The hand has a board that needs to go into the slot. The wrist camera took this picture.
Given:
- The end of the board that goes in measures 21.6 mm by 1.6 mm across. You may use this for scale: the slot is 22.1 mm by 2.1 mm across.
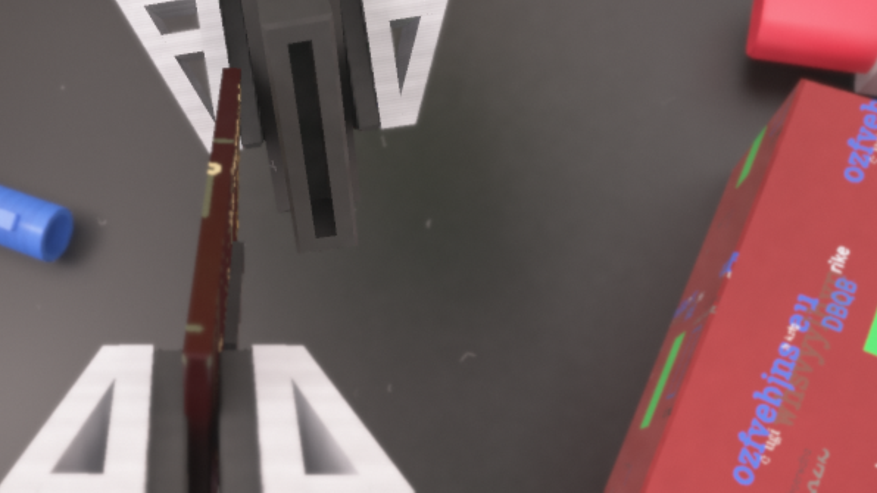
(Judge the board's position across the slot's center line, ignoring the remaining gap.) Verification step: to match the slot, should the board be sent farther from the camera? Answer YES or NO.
NO

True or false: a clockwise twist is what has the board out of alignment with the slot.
True

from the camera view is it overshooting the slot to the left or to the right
to the left

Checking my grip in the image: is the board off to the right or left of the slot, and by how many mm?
Left, 7.8 mm

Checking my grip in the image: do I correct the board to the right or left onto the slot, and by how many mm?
Right, 7.8 mm

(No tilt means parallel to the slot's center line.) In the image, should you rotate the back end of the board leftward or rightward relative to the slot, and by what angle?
Rightward, 6°

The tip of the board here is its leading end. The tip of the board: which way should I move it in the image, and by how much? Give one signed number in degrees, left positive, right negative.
6°

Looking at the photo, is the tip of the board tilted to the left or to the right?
To the right.
